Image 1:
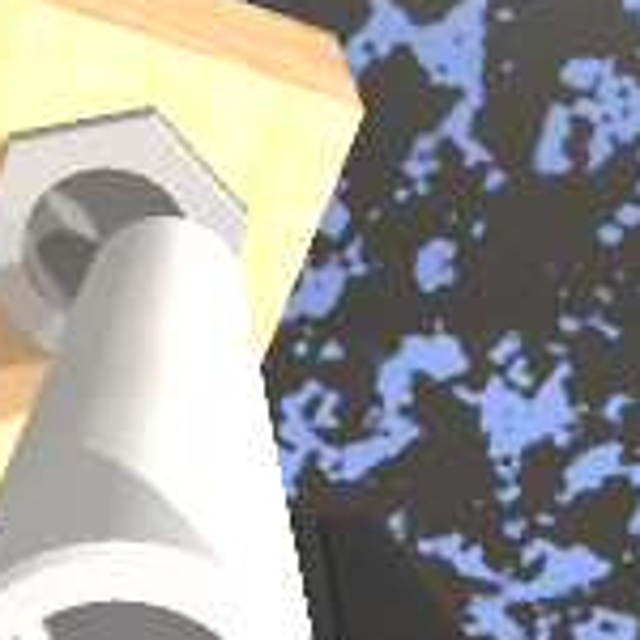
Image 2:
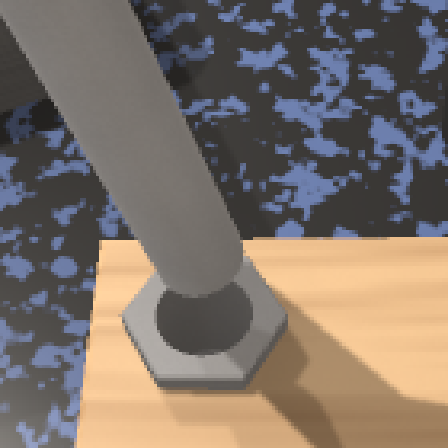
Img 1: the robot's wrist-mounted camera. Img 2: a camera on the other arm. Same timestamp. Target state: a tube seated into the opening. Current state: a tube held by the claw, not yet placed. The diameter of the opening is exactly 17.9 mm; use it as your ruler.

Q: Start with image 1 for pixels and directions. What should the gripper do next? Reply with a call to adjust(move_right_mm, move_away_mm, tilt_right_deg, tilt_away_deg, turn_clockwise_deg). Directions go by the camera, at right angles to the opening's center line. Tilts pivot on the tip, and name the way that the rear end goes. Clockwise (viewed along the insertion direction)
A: adjust(-6.2, -1.5, 1, 12, 0)
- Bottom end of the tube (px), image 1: (163, 294)
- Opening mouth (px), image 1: (106, 248)
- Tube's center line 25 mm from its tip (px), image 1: (159, 337)
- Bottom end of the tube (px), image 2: (200, 257)
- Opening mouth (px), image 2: (203, 314)
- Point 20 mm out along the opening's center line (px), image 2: (195, 250)
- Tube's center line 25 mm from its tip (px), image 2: (158, 179)
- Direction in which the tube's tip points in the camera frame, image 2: [0.30, 0.60, 0.75]
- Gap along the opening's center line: 8.8 mm
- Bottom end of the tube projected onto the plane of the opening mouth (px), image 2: (204, 285)
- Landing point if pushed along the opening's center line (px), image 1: (164, 264)
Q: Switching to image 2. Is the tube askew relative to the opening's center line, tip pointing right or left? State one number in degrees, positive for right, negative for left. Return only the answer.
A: 12
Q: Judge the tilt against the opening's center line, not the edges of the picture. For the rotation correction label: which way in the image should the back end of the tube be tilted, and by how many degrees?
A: Right, 12°
